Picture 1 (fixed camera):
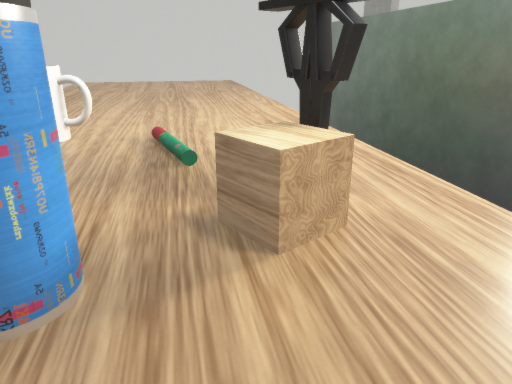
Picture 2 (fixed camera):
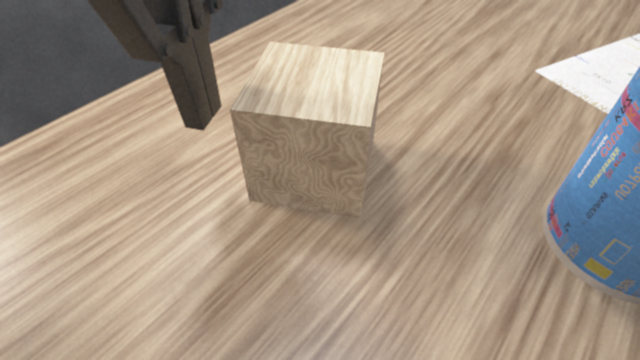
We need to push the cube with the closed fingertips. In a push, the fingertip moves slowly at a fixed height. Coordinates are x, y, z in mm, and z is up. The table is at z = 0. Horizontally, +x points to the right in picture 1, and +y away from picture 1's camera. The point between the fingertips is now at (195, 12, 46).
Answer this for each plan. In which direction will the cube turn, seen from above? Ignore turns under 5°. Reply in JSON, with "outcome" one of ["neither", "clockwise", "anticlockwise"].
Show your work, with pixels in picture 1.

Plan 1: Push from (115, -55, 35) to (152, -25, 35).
Center of mass: (282, 180)
Path: (190, 183) to (254, 168)
Looking along the push, its line passes 19 mm left of the center of mass.
Pushing on the left turns it clockwise.
Answer: {"outcome": "clockwise"}
